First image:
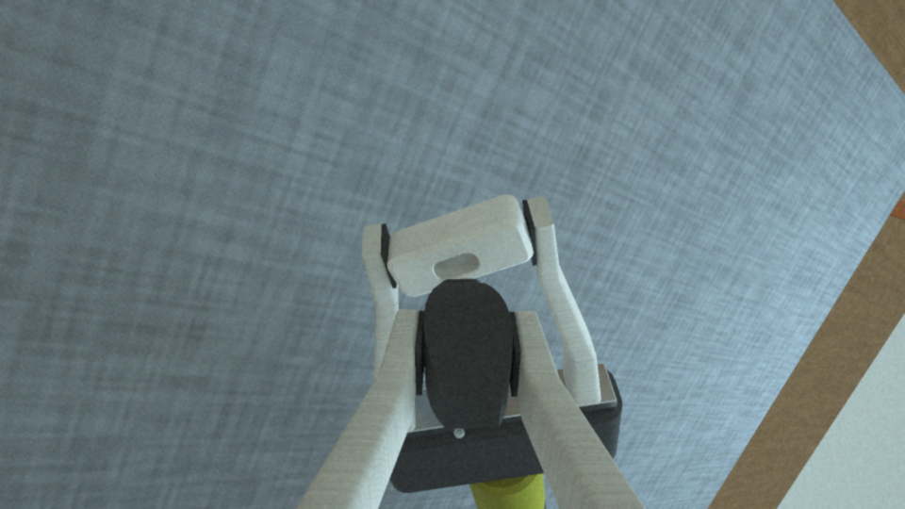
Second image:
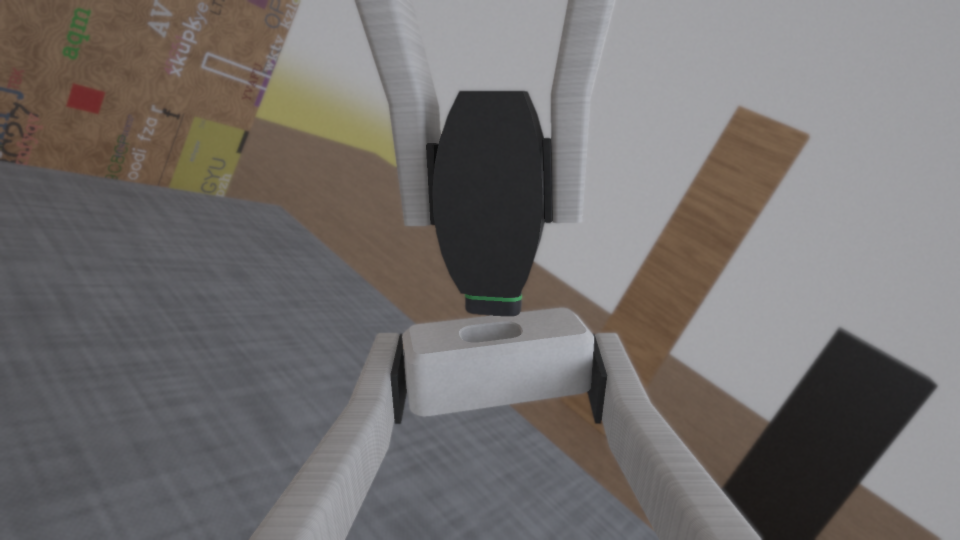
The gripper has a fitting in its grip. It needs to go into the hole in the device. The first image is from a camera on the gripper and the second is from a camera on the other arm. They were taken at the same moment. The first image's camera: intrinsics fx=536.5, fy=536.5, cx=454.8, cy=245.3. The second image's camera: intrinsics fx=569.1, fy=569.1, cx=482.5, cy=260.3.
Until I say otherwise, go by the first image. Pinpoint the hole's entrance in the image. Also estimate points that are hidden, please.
(456, 267)

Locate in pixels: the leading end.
(460, 286)

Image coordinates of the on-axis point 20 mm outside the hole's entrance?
(459, 310)

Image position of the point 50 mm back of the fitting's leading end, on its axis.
(472, 410)

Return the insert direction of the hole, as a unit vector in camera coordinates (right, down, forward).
[-0.05, -0.62, 0.79]

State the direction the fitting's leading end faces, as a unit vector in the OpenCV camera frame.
[-0.05, -0.53, 0.84]

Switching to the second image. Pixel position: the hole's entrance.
(490, 331)

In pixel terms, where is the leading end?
(493, 310)

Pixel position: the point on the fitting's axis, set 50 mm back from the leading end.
(494, 93)

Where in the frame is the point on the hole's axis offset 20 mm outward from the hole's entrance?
(489, 256)

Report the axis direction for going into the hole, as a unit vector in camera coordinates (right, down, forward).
[0.02, 0.93, 0.37]

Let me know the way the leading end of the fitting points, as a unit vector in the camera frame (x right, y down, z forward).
[0.00, 0.96, 0.27]

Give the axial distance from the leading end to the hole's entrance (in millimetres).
7.0 mm

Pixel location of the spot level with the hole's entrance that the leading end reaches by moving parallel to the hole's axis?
(493, 336)

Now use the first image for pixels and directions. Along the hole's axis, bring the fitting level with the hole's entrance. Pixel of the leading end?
(459, 272)

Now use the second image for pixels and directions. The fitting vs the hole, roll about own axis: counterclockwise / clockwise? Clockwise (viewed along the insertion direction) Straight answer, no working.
clockwise

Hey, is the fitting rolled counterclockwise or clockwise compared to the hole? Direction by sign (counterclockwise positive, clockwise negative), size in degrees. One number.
-22

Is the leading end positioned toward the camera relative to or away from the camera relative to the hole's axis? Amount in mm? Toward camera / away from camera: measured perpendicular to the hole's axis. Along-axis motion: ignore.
toward, 2.5 mm

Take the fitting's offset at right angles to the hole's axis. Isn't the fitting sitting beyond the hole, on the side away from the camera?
No

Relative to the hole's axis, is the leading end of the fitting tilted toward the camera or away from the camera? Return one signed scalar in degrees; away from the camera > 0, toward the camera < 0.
-6

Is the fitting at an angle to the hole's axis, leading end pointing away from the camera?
no
